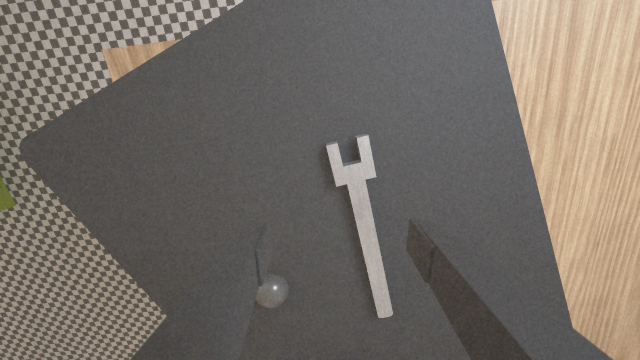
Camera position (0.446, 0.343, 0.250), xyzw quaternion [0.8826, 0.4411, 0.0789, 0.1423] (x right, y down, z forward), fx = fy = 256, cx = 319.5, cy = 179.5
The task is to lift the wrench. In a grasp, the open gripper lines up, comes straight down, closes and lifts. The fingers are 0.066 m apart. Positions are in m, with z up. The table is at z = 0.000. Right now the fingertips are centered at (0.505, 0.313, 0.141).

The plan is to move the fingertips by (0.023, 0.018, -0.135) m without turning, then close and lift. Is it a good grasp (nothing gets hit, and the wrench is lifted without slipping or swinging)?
No.

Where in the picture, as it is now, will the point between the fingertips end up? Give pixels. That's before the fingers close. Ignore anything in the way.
(355, 170)

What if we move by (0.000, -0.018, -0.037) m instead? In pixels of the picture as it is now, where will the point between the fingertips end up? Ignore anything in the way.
(311, 219)

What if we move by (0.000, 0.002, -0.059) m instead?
(334, 190)

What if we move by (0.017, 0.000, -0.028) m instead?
(352, 231)

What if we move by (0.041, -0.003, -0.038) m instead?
(365, 250)
